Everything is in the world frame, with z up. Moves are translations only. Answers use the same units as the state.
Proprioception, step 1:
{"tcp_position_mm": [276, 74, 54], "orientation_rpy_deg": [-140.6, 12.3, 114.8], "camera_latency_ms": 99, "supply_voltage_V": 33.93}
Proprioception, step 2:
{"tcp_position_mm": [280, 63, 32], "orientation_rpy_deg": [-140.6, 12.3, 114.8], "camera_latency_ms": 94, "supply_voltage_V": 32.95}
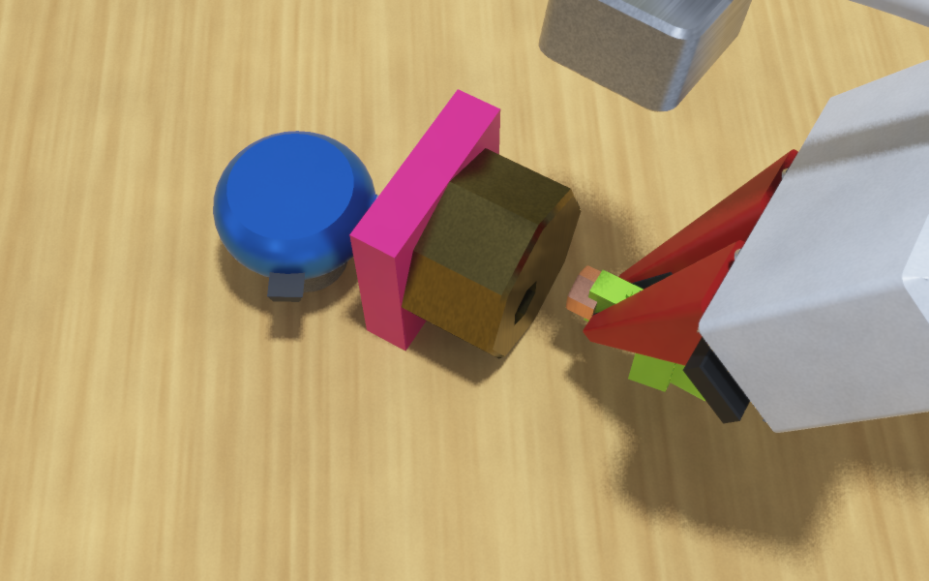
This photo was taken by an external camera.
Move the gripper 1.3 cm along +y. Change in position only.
[0, 13, 0]

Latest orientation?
[-140.6, 12.3, 114.8]
